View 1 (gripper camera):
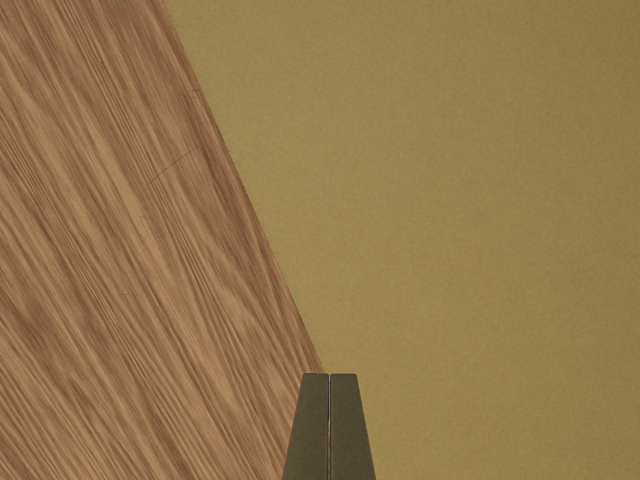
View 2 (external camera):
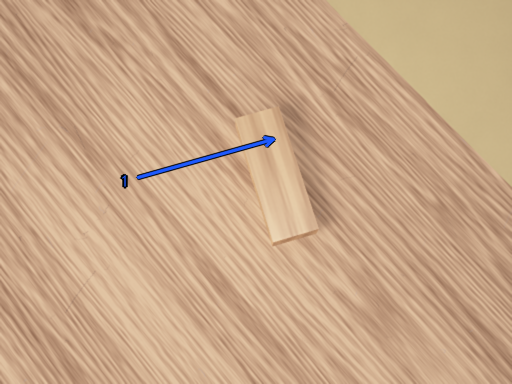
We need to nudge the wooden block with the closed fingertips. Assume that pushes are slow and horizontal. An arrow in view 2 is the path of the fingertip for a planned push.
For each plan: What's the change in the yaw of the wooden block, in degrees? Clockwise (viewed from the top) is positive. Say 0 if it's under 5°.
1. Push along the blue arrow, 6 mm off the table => 33
